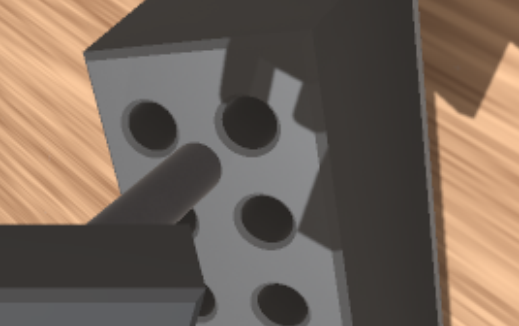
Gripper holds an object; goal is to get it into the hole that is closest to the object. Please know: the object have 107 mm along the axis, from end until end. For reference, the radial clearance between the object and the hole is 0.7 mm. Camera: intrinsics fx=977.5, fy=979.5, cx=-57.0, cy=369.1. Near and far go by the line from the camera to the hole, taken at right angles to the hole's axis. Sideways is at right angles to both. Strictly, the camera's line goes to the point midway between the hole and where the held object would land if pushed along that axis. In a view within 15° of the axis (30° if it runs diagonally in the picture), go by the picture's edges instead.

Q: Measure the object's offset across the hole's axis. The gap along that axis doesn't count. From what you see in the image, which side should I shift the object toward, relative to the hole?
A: The right
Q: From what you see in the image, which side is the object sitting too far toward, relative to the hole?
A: The left
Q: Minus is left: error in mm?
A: -1.5 mm
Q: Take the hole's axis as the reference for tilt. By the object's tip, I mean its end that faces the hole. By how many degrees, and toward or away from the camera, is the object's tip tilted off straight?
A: 9 degrees, away from the camera.
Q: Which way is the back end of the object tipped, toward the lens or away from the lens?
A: Toward the lens
